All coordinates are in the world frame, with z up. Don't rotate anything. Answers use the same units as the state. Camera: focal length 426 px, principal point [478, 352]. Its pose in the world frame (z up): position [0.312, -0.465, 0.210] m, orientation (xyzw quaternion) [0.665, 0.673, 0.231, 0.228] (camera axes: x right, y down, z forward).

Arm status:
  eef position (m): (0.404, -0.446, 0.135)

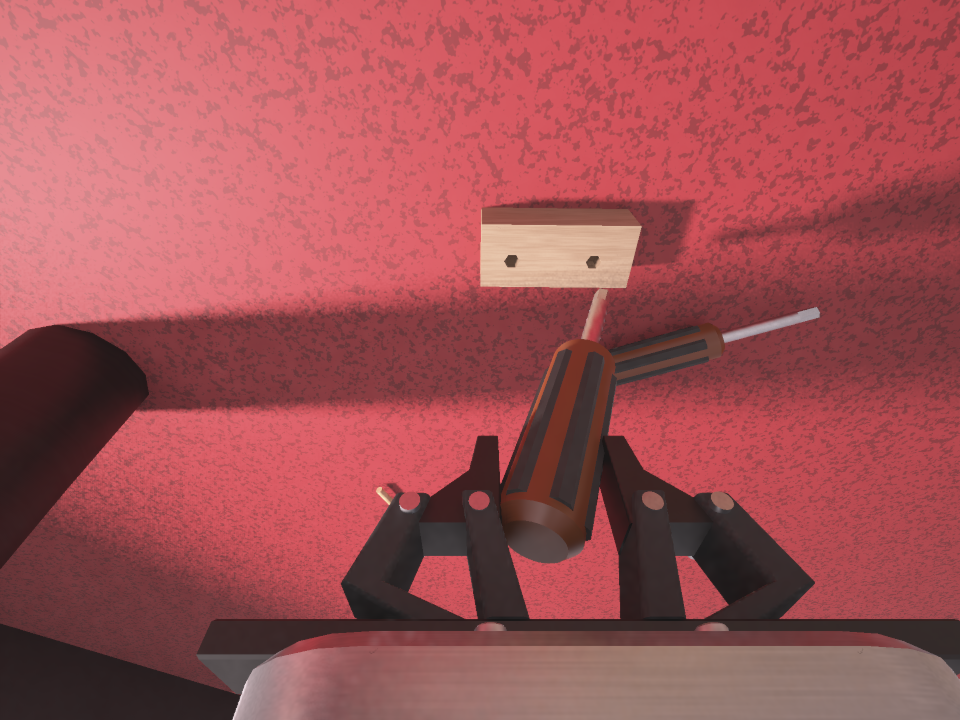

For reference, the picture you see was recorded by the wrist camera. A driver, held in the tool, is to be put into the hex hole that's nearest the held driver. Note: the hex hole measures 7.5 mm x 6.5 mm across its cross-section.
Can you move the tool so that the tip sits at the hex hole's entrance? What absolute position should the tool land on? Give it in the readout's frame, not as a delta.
(0.400, -0.446, 0.112)
